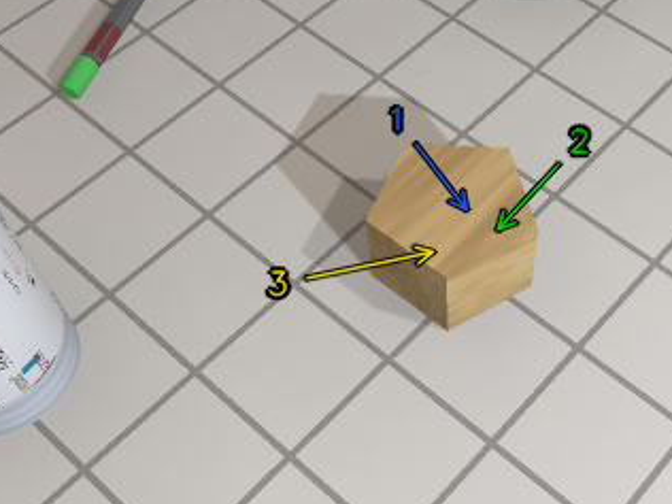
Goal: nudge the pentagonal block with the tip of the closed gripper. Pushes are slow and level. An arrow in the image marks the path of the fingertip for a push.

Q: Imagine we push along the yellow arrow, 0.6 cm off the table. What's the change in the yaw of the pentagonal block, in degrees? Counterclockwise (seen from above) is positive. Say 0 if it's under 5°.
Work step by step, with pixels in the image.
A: The push goes from (306, 278) to (432, 251).
In the image, it goes mostly right.
The center of mass is at (453, 231). Projected to the push's height, it's at (453, 248).
The push's line passes through the center of mass.
Pushing right, through the center of mass, slides it with almost no turn.
Answer: 0
